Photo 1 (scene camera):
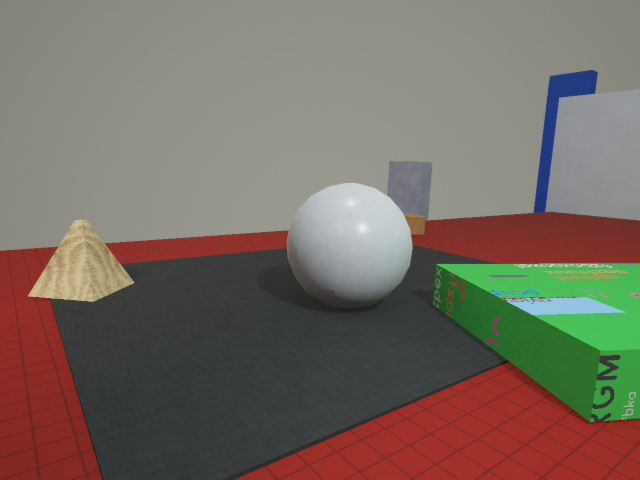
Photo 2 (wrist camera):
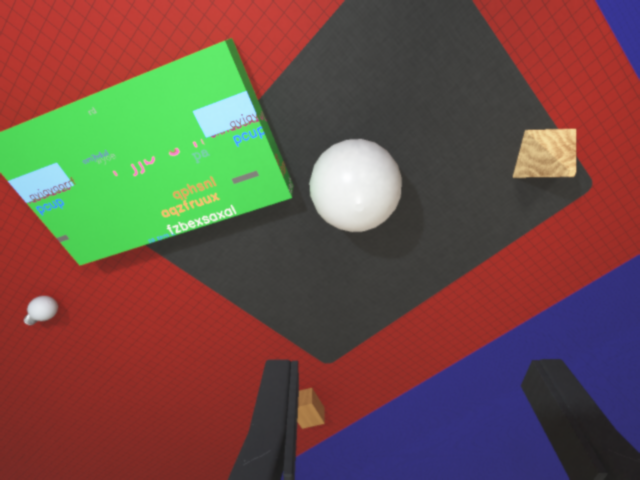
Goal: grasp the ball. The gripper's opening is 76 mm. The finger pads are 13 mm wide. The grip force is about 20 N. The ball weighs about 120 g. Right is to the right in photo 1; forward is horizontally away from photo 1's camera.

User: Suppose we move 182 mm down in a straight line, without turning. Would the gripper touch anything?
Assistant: No
